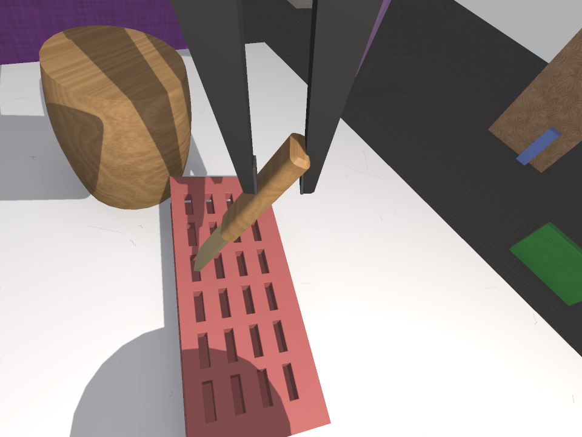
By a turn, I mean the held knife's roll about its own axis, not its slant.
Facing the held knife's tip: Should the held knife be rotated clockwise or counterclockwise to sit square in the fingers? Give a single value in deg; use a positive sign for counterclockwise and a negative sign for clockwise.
-3

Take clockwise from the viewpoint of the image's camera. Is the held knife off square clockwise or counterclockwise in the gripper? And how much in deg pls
3° clockwise

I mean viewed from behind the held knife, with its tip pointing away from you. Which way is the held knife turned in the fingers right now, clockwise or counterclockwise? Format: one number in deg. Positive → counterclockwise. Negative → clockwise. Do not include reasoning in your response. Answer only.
-3
